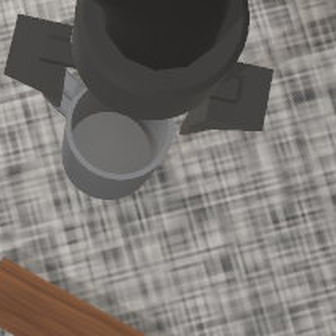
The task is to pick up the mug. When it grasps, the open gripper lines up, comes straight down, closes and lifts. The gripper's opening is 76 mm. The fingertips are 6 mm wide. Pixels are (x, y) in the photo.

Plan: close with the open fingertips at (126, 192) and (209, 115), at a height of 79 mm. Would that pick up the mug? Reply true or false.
false
